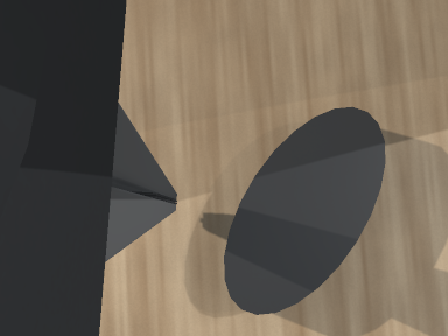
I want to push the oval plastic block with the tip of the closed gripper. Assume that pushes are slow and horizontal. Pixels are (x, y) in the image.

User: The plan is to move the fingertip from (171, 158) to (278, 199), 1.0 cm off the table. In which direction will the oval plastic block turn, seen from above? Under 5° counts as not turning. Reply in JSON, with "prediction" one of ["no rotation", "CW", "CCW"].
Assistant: {"prediction": "no rotation"}
